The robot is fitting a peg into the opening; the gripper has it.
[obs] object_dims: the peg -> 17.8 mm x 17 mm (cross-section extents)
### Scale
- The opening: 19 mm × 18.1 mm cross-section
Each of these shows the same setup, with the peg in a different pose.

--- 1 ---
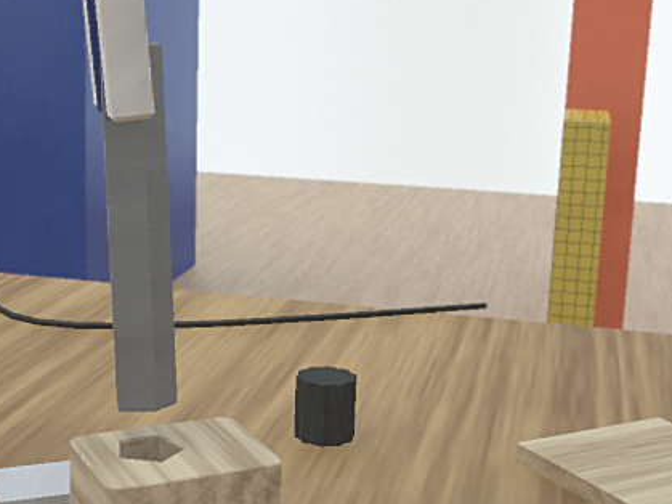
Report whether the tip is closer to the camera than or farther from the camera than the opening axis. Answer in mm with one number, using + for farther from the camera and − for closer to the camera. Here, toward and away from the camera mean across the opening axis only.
8

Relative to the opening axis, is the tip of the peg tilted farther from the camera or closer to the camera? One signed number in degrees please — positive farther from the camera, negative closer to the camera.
-7

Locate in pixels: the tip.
(144, 406)

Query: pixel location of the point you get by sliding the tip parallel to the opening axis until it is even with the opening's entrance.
(144, 438)

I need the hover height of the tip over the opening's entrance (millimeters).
10 mm

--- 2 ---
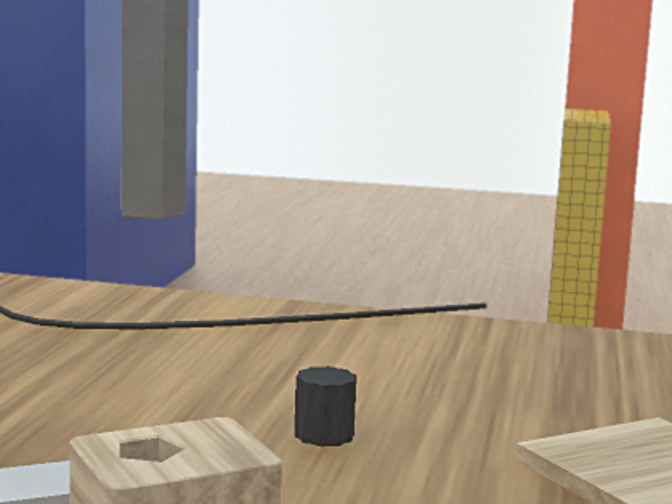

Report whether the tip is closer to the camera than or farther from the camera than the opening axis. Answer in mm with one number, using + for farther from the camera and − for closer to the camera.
0

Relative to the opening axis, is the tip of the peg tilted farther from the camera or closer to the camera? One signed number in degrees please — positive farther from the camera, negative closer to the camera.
0

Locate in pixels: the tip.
(150, 214)

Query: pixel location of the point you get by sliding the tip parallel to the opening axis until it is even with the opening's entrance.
(148, 448)

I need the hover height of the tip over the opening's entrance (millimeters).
66 mm

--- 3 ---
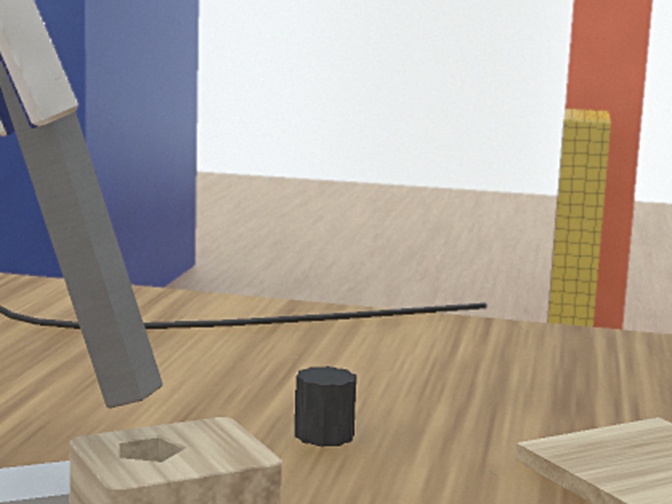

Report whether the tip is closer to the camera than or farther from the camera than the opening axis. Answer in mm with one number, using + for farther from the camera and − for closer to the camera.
16

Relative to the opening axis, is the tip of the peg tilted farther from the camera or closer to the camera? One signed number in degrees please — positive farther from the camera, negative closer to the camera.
-5

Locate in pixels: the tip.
(132, 396)

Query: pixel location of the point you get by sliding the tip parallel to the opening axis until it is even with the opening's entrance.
(132, 428)

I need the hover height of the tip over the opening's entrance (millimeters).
10 mm

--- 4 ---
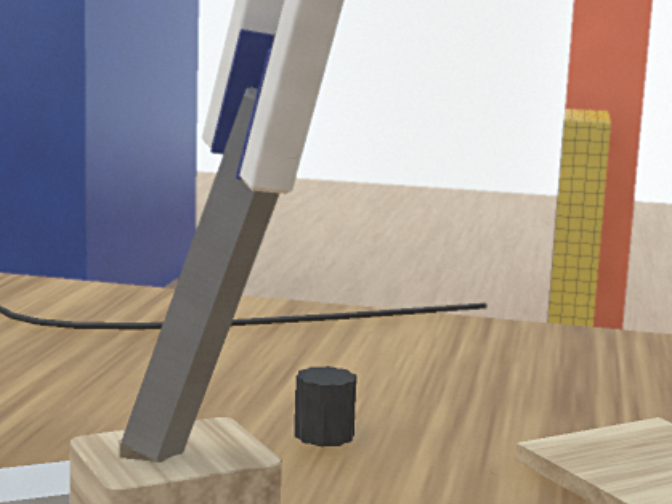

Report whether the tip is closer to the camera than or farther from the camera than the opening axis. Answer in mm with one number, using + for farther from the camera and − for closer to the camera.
-5

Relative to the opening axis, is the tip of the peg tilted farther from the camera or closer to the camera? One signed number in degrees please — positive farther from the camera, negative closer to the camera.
7

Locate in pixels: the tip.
(149, 444)

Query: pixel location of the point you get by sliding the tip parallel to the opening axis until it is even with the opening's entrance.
(149, 455)

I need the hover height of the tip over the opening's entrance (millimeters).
3 mm

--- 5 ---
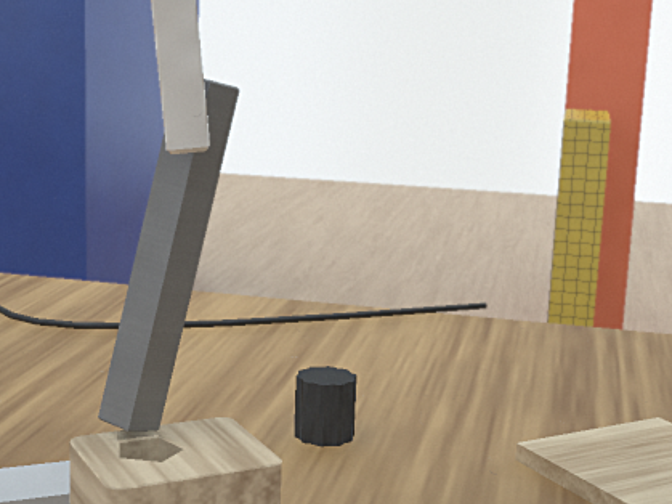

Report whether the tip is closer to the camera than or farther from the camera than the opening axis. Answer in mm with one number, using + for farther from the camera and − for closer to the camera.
15

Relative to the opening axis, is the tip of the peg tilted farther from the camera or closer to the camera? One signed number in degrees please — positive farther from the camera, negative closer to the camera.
-5

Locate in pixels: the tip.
(128, 423)

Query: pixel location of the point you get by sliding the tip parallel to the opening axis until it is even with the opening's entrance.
(128, 429)

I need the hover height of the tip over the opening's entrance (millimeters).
2 mm
